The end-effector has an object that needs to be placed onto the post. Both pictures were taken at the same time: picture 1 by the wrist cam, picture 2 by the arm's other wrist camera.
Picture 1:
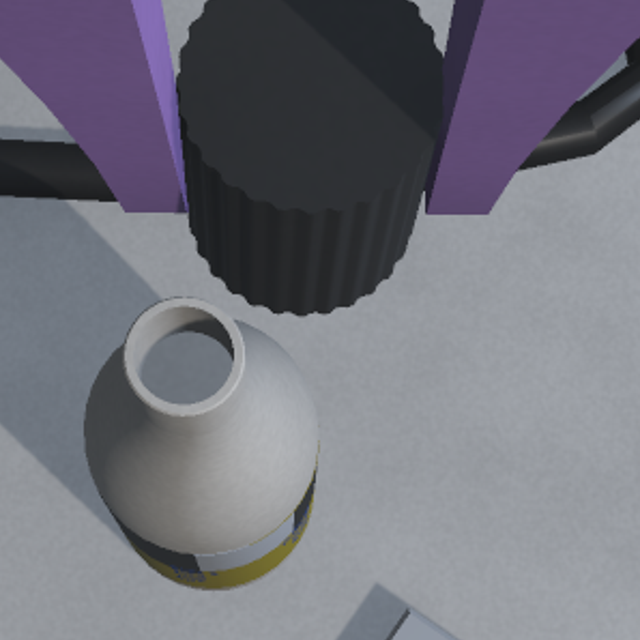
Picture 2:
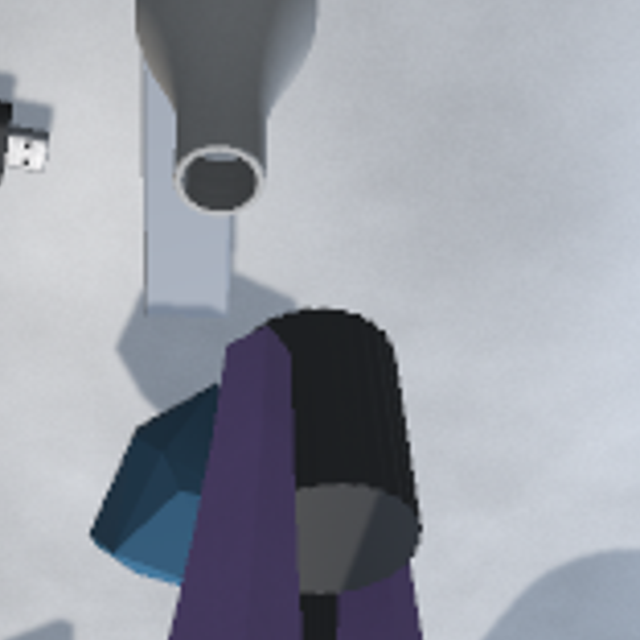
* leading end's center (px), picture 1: (301, 206)
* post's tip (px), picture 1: (183, 355)
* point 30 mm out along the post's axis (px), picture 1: (161, 255)
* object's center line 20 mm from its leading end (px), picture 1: (310, 97)
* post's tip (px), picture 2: (219, 182)
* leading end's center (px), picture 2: (314, 366)
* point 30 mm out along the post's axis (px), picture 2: (212, 381)
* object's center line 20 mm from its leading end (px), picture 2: (329, 522)
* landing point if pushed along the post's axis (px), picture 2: (308, 216)
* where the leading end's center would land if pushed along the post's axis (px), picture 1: (298, 290)
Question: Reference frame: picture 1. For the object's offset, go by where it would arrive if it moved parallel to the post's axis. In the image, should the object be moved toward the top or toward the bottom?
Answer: Bottom
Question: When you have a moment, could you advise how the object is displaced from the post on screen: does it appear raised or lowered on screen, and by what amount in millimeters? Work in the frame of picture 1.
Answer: Raised, 5.6 mm
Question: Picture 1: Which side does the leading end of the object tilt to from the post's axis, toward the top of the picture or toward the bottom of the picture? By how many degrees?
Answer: down, 2°
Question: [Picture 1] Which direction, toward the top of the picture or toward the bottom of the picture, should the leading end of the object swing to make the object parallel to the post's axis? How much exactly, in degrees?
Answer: up, 2°
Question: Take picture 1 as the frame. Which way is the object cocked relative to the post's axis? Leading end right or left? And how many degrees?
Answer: left, 1°
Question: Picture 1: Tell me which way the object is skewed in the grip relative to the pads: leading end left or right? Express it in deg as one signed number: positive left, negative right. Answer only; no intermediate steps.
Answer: 2
